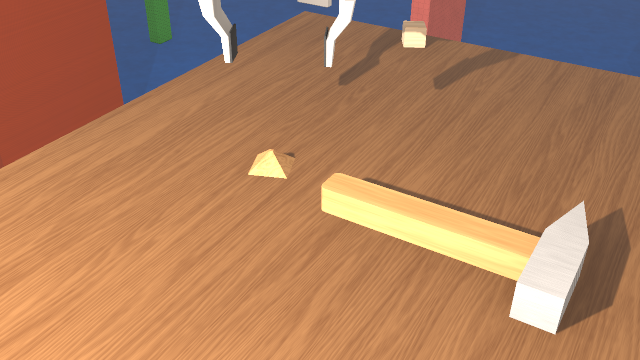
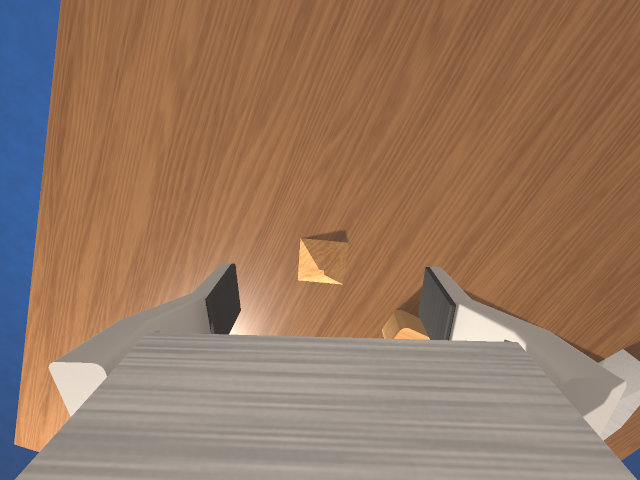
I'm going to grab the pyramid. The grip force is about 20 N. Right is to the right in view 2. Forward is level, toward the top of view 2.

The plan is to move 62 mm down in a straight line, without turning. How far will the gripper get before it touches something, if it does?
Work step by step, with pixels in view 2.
Path of the gripper's tip: (329, 289) to (329, 235)
Height above the table: 85 mm to 23 mm
Nothing is in the way.
Answer: All the way
